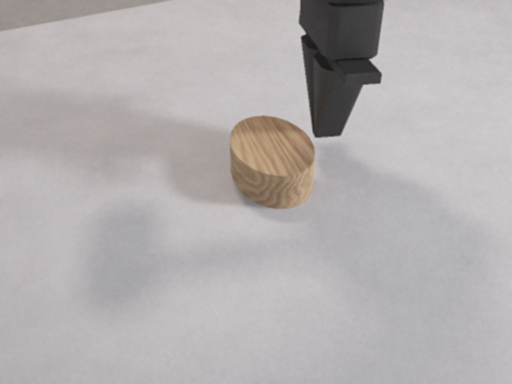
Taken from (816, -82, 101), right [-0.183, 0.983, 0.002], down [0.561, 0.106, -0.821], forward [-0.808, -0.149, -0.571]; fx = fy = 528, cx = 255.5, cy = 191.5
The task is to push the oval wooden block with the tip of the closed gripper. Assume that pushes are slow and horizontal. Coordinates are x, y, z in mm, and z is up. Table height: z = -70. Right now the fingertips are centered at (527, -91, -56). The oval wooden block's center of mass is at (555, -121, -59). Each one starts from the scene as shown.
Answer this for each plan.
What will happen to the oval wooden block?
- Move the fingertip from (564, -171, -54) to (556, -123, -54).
It slides along with almost no turn.
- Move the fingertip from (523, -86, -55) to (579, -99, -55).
It slides, and turns clockwise by about 25° (seen from above).
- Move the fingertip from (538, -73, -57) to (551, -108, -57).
It slides along with almost no turn.
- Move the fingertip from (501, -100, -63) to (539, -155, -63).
It slides, and turns counterclockwise by about 45° (seen from above).
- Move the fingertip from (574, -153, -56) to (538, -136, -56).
It slides, and turns clockwise by about 40° (seen from above).
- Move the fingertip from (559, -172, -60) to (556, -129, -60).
It slides along with almost no turn.
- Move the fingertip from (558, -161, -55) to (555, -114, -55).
It slides along with almost no turn.
